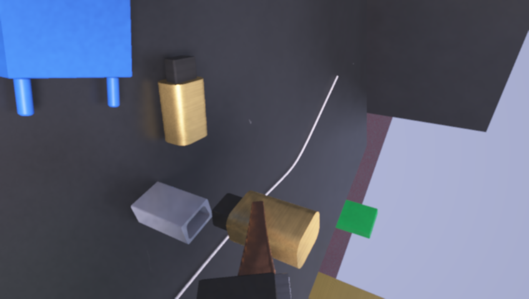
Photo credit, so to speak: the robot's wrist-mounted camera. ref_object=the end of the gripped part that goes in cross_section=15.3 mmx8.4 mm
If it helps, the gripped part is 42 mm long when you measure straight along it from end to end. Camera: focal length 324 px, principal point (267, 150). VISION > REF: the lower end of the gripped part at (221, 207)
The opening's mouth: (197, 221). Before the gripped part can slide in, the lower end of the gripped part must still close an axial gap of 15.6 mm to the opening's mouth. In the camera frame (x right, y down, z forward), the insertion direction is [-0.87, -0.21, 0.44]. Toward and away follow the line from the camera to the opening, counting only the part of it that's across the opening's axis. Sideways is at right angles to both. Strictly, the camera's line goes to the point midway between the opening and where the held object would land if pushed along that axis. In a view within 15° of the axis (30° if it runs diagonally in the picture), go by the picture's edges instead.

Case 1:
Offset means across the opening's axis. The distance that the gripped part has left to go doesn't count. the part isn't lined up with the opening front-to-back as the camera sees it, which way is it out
forward, toward the camera

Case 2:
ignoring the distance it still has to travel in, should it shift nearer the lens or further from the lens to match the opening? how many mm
further from the lens, 10 mm
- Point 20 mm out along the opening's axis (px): (231, 234)
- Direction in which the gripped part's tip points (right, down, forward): [-0.87, -0.21, 0.44]
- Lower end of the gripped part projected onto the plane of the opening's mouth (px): (194, 197)
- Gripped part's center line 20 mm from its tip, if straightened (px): (260, 221)
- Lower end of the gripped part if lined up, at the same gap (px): (224, 231)
